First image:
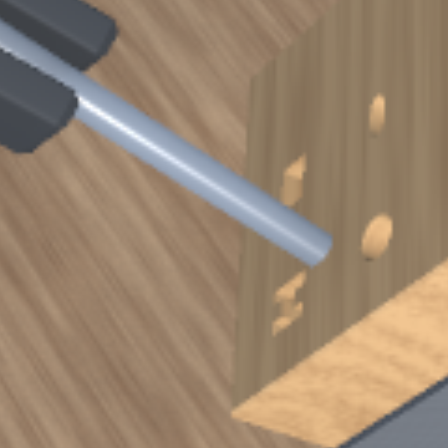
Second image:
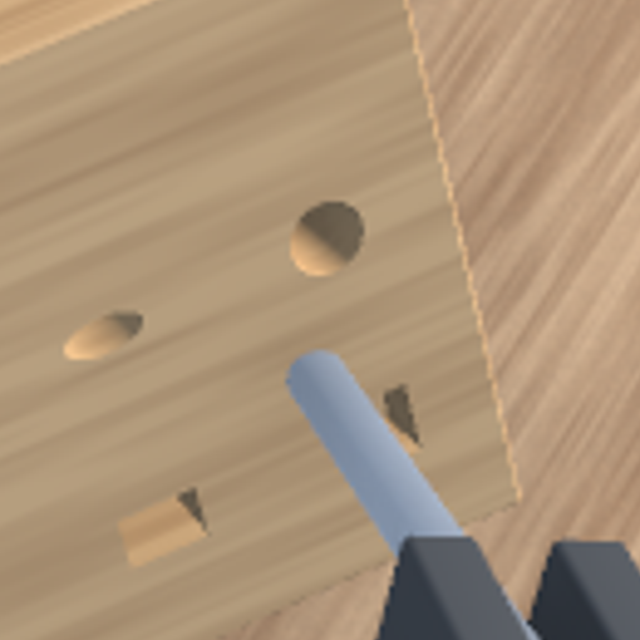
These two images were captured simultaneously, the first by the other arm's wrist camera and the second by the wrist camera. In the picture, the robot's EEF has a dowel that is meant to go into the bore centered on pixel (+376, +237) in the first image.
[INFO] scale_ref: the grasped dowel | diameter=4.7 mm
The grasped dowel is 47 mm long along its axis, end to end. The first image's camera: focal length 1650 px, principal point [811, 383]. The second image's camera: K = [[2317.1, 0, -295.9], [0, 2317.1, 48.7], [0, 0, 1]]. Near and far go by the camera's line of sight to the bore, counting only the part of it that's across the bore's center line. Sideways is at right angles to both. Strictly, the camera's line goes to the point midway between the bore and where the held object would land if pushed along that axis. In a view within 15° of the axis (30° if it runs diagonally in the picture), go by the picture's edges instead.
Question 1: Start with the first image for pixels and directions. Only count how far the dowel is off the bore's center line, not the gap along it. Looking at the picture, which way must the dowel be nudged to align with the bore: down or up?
Up

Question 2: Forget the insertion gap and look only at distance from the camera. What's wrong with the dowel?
Too far from the camera.

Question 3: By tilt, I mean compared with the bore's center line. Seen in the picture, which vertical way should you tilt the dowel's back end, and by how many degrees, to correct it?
Down, 10°

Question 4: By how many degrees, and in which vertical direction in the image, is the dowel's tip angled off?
10° down

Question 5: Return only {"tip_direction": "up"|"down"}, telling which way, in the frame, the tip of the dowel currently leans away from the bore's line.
{"tip_direction": "down"}

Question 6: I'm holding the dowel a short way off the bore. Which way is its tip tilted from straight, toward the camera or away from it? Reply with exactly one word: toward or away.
toward

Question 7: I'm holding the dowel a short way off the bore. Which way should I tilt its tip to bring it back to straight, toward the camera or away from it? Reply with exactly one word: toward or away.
away

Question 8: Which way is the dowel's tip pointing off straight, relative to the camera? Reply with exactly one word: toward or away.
toward
